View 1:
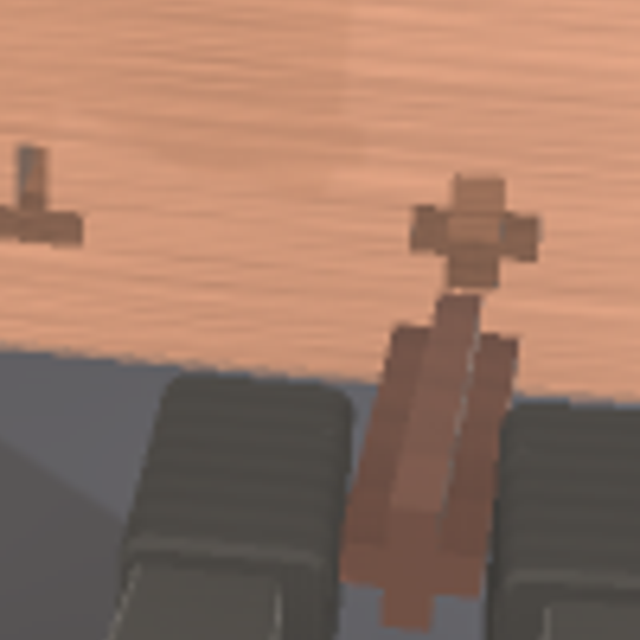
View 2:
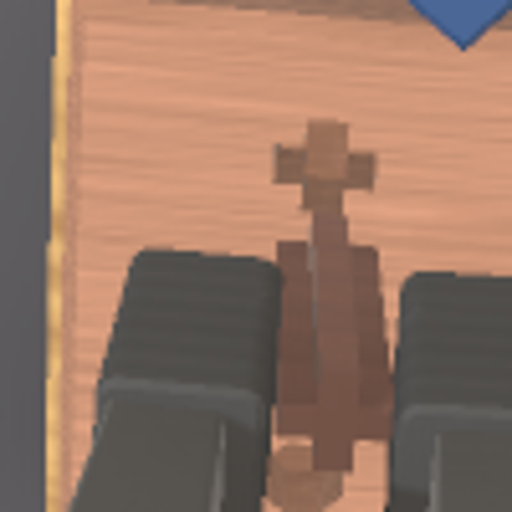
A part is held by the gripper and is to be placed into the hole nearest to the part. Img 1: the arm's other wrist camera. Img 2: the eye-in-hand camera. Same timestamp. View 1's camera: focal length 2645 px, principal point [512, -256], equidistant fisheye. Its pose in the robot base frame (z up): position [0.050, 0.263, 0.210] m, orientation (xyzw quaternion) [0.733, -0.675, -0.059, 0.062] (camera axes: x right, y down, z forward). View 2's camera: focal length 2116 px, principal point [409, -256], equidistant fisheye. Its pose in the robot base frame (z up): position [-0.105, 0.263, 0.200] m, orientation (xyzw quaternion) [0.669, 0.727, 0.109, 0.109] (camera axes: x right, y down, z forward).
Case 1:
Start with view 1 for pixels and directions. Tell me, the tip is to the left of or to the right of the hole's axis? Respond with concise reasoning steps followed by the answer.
Tip at [456, 348], hole at [475, 233]
Gap along the axis ≈ 17.4 mm
Pushed straight in, it lands at [463, 228]
Its miss has a component of 12.2 px to the left
Scale that way ≈ 14.47 px/mm
Offset = 12.2 / 14.47 = 0.8 mm
So: left
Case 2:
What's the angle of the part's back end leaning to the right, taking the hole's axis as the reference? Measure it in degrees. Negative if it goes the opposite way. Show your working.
Tip at [456, 348]
20 mm back along its center line: [421, 514]
If it were straight, that would be at [445, 517]
The difference has a component of 24.4 px to the left
At about 17.75 px/mm, that's 24.4 / 17.75 = 1.4 mm
Its back end leans asin(1.4 / 20) = 4° that way, so its tip points to the right
So: -4
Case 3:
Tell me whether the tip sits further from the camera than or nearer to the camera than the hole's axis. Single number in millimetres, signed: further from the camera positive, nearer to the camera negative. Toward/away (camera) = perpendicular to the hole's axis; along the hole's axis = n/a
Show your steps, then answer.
View 1: tip at [456, 348], hole at [475, 233]
View 2: tip at [325, 258], hole at [324, 167]
Let g be the gap along the axis, d the offset away from view 1's camera, and s the offset to the right in view 1
s ≈ -0.8 mm
In view 1 it looks 7.4 mm out along the axis: 0.44 g + 0.9 d = 7.4
In view 2 it looks 7.2 mm out along the axis: 0.4 g - 0.92 d + 0.05 s = 7.2
Solving: g = 17.4 mm, d = -0.3 mm
So: -0.3
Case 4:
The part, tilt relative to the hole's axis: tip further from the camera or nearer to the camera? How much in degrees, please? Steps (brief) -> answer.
If it were straight, the part would be seen about 29° from end-on
It's seen about 29° from end-on
Its back end leans 29 - 29 = 0°
So: 0°
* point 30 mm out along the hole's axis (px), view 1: [463, 457]
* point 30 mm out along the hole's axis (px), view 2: [307, 326]
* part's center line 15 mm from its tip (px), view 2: [331, 347]
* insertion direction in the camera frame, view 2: [0.01, -0.20, 0.98]
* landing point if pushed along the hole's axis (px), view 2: [334, 172]
